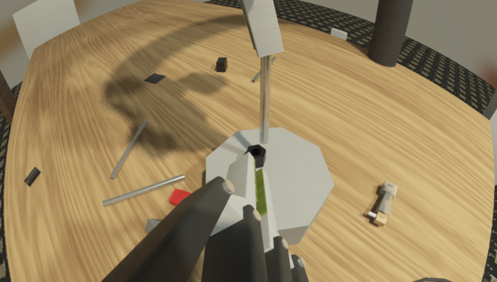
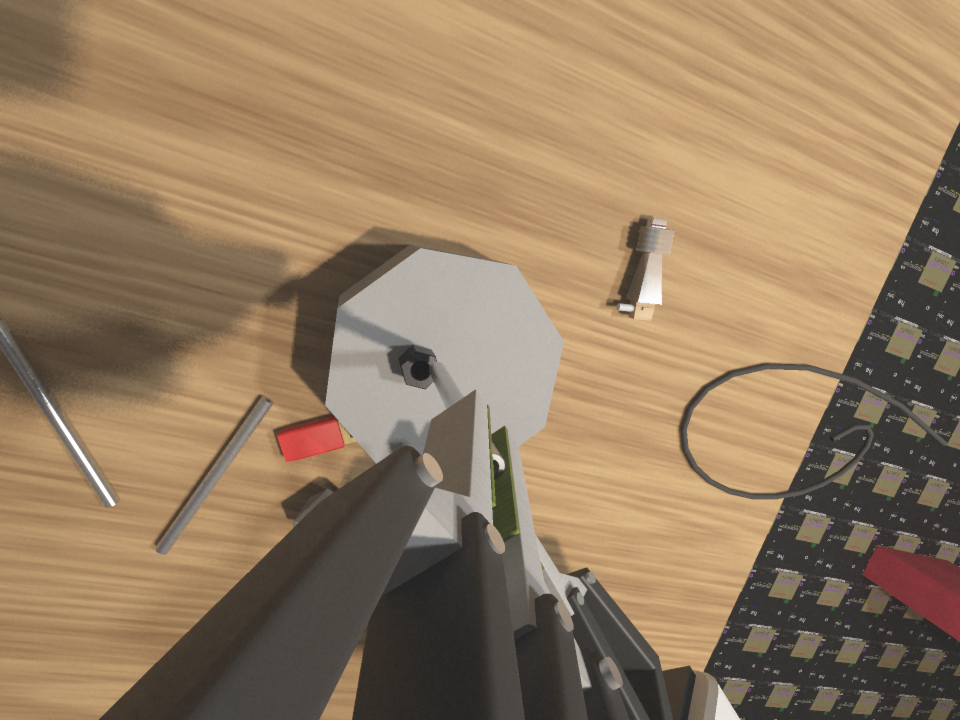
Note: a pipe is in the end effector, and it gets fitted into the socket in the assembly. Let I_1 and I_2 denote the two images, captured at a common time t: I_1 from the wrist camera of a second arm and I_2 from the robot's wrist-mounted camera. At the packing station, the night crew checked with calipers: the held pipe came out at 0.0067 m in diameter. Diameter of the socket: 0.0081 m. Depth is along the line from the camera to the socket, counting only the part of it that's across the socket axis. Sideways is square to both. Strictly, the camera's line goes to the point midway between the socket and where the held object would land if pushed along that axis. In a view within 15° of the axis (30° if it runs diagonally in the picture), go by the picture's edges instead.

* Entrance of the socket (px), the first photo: (255, 151)
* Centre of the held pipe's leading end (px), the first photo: (263, 141)
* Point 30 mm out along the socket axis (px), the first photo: (256, 123)
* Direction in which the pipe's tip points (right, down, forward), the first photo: [0.02, 0.73, 0.68]
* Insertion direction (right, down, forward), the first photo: [0.02, 0.69, 0.72]
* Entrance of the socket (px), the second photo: (420, 370)
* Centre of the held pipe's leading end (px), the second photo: (437, 369)
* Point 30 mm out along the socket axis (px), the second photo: (431, 392)
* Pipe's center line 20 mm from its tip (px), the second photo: (443, 382)
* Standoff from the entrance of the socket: 11.4 mm
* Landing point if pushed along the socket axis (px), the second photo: (432, 362)
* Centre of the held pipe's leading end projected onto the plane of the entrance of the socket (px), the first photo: (263, 150)

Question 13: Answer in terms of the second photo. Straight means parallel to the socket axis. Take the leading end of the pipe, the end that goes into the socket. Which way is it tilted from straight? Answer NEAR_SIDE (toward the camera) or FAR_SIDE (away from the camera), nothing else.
FAR_SIDE

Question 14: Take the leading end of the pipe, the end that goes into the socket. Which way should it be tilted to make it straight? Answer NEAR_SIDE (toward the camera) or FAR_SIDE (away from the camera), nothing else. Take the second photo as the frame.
NEAR_SIDE

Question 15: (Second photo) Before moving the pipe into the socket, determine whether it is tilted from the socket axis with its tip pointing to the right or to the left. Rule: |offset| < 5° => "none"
none

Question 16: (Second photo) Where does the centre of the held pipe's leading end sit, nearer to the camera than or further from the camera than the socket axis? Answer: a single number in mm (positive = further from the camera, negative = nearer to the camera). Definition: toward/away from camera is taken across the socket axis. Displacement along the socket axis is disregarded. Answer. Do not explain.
-0.7
